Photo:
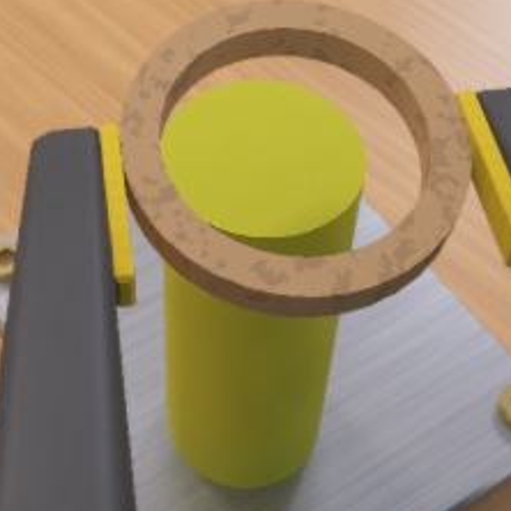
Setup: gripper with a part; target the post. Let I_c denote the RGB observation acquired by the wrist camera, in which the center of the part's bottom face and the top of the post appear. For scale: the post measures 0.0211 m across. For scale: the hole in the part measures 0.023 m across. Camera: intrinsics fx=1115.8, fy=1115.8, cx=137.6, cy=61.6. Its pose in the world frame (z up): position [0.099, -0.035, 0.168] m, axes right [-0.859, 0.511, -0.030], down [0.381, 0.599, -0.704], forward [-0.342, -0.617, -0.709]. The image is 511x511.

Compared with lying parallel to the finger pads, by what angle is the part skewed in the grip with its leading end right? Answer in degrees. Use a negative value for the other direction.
-1
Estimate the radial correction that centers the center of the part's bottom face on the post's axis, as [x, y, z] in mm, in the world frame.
[-4.9, -10.0, 0.0]
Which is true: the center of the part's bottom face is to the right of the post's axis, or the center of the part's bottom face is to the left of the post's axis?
Right
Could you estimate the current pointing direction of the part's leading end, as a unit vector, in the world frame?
[-0.05, -0.14, -0.99]
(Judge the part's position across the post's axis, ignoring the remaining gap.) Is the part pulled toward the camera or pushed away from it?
pulled
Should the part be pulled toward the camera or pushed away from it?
pushed
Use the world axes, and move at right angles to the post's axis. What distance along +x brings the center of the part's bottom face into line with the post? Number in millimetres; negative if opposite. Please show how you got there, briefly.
Move right ≈ -2.5 mm, along [-0.77, 0.64, 0.00]
Move to the far side ≈ 10.8 mm, along [-0.64, -0.77, 0.00]
x: -2.5 × -0.77 + 10.8 × -0.64 = -5.0 mm
Answer: -5.0
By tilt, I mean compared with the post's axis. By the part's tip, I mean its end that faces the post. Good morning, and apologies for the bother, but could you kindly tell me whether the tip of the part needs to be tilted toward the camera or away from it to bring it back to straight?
Toward
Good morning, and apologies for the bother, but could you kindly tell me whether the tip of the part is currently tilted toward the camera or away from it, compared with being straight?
Away
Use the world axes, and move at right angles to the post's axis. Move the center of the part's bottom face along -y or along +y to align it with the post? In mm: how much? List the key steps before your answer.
Move right ≈ -2.5 mm, along [-0.77, 0.64, 0.00]
Move to the far side ≈ 10.8 mm, along [-0.64, -0.77, 0.00]
y: -2.5 × 0.64 + 10.8 × -0.77 = -9.9 mm
Answer: 9.9 mm -y
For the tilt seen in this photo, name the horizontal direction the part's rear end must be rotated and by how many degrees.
Left, 3°
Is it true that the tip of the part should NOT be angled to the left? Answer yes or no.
yes
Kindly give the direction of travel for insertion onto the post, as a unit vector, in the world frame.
[0.00, 0.00, -1.00]
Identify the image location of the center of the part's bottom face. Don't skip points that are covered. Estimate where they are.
(289, 160)
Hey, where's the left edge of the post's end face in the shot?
(161, 143)
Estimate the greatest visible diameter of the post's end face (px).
206
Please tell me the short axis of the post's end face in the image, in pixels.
156
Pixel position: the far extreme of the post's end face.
(269, 80)
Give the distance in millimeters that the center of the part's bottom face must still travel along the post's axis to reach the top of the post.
12.2 mm
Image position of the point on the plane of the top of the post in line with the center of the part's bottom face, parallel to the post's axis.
(280, 242)
